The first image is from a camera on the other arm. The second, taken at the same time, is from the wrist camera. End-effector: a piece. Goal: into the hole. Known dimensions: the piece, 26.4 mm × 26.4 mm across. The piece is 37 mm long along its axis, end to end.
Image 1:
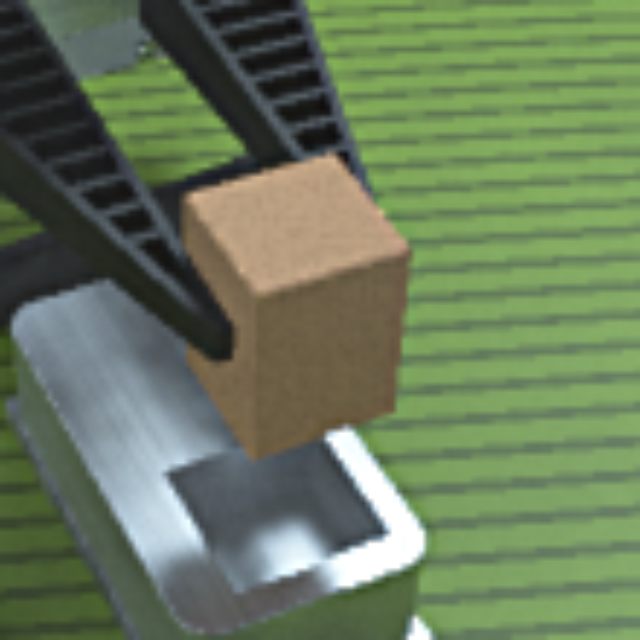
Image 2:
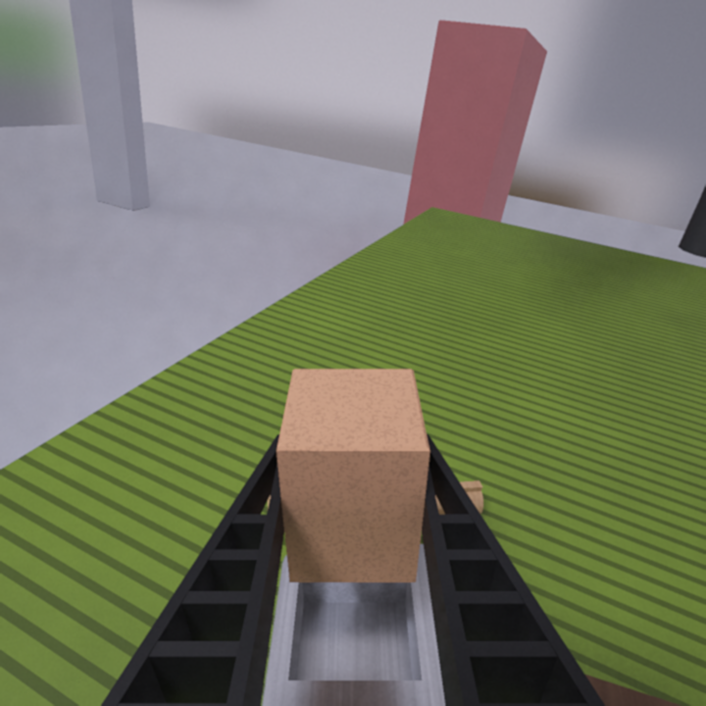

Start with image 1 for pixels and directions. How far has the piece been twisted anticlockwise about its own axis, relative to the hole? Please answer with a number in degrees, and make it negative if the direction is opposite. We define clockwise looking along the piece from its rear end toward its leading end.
0

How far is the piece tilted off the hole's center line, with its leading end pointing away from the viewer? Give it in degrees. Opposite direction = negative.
0

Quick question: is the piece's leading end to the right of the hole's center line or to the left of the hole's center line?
right

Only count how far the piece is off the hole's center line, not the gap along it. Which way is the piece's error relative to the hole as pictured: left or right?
Right

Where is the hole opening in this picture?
(277, 503)

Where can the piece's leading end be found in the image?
(288, 387)

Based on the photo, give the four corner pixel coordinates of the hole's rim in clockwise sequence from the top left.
(162, 472), (314, 420), (394, 535), (236, 593)

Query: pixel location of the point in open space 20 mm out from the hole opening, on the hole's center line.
(280, 427)

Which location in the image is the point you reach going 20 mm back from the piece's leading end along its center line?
(292, 300)

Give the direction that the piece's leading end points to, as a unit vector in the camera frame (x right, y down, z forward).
[-0.09, 0.62, 0.78]

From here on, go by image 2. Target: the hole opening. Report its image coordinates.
(354, 615)

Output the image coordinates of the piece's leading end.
(352, 532)

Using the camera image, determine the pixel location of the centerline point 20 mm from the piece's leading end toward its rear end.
(352, 468)

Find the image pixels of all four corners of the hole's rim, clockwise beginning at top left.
(300, 563), (408, 563), (422, 680), (288, 680)

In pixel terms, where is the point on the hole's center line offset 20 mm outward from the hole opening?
(355, 566)

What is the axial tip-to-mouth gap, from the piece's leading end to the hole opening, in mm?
30.6

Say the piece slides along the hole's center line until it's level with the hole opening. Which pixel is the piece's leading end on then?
(352, 611)

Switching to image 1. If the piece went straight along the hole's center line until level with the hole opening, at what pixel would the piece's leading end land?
(282, 506)
